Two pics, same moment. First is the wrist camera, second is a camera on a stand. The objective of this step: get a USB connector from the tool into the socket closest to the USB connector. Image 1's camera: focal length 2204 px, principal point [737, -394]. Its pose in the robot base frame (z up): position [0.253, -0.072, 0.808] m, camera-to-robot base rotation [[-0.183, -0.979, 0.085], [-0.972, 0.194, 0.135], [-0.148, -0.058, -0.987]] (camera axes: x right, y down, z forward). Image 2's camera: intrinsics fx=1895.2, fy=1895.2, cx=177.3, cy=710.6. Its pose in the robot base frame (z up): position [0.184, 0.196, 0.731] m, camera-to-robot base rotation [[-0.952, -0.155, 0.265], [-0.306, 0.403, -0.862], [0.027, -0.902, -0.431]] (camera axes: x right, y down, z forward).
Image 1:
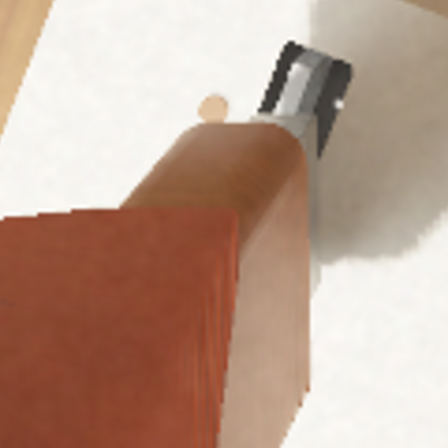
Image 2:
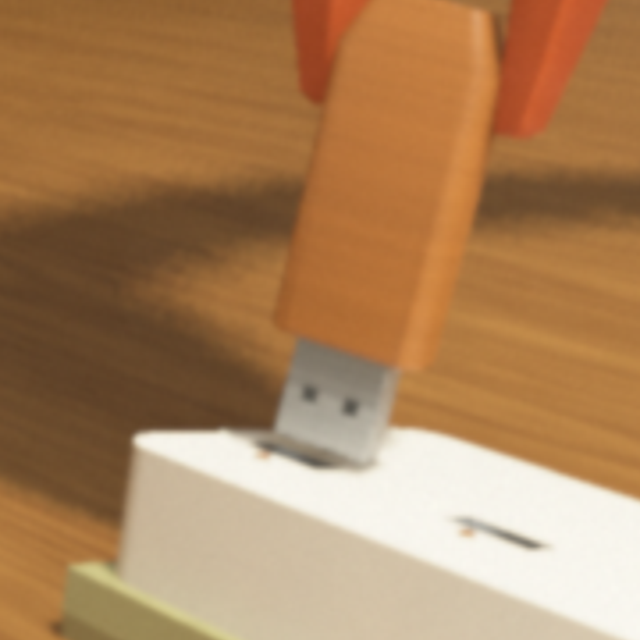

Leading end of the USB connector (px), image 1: [286, 199]
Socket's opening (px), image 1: [287, 138]
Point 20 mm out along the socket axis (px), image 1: [218, 219]
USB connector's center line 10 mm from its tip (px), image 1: [250, 255]
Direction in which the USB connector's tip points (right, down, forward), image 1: [0.03, -0.09, 1.00]
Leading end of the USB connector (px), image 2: [326, 445]
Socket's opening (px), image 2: [294, 456]
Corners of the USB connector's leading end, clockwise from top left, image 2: [273, 432], [289, 427], [378, 458], [364, 464]
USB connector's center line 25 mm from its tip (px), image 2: [379, 234]
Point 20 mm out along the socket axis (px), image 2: [323, 287]
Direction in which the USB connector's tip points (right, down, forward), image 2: [-0.21, 0.90, 0.39]
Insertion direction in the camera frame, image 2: [-0.15, 0.93, 0.33]
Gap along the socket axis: 2.2 mm
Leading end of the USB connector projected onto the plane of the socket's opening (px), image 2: [322, 463]
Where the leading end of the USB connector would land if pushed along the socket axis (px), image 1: [293, 190]

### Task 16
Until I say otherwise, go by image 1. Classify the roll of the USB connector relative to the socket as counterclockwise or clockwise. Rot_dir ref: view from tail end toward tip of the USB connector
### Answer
Counterclockwise

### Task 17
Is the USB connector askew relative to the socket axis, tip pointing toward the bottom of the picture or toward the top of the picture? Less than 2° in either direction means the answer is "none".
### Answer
Up

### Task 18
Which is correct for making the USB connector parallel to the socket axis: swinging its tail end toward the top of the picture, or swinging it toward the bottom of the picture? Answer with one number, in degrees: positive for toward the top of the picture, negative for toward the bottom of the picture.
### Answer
5

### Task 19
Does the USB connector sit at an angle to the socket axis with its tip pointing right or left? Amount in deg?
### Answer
1° right

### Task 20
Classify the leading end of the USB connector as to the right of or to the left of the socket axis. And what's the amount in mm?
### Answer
0.4 mm right

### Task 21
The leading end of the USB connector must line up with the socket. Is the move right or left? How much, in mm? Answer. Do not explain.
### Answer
0.4 mm left

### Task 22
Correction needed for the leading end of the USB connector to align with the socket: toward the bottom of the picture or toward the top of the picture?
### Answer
Up

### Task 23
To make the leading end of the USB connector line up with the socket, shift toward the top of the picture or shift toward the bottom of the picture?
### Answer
Up

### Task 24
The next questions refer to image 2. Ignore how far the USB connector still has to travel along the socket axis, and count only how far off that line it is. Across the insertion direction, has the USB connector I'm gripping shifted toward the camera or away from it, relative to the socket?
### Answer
It has shifted toward the camera.

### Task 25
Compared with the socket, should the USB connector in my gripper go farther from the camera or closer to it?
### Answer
It should go farther from the camera.
